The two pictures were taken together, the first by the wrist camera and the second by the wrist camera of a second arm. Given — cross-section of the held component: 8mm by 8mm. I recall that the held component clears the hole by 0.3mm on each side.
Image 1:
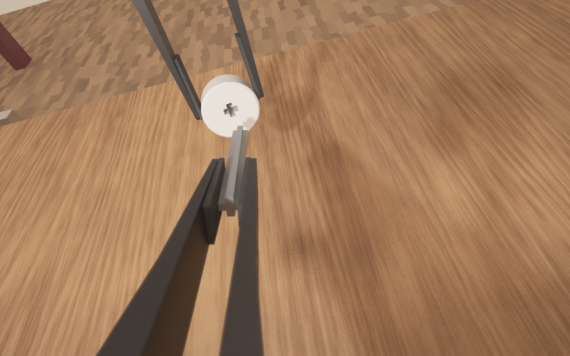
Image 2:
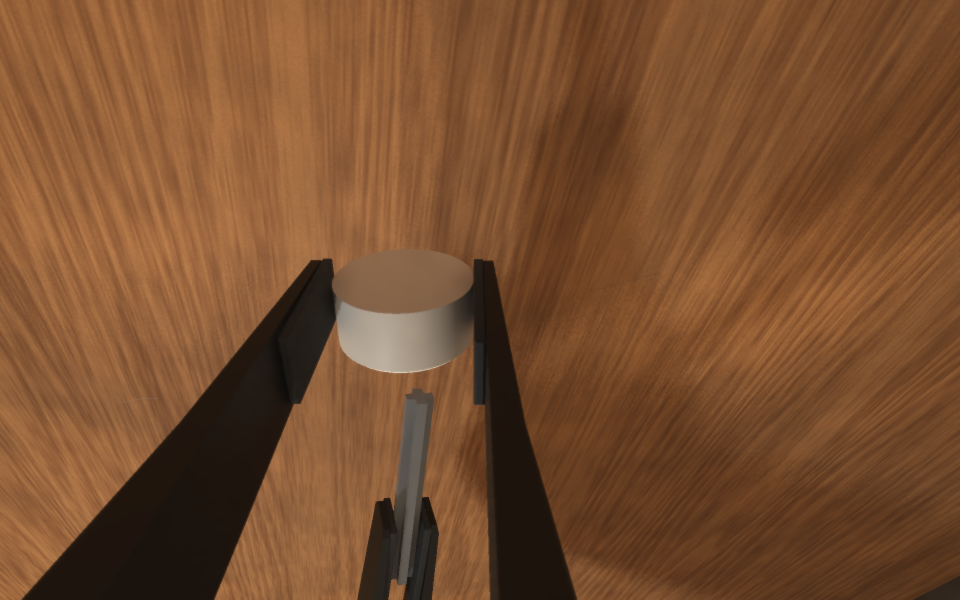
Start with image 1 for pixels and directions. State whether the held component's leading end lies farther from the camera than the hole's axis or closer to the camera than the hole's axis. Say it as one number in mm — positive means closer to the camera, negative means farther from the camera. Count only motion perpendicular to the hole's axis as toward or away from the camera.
-4.4
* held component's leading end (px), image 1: (240, 132)
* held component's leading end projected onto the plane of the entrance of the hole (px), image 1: (236, 116)
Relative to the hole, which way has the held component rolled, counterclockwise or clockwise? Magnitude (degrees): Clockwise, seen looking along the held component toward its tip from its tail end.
clockwise, 14.4°
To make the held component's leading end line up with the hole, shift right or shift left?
left
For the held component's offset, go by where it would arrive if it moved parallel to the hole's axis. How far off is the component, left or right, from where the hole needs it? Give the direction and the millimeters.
2.4 mm right
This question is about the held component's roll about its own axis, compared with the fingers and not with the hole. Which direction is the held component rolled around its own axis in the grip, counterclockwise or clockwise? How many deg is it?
0.0°
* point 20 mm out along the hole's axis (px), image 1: (234, 123)
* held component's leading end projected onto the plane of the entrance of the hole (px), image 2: (416, 327)
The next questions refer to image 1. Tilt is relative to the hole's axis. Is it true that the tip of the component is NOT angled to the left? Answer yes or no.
yes
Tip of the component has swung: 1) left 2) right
2
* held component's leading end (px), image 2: (419, 396)
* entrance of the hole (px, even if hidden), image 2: (407, 336)
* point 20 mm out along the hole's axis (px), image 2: (411, 397)
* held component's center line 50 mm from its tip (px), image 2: (405, 525)
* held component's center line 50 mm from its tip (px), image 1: (234, 176)
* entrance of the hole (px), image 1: (231, 110)
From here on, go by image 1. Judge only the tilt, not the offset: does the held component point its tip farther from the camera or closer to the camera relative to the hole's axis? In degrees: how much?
farther, 5.1°
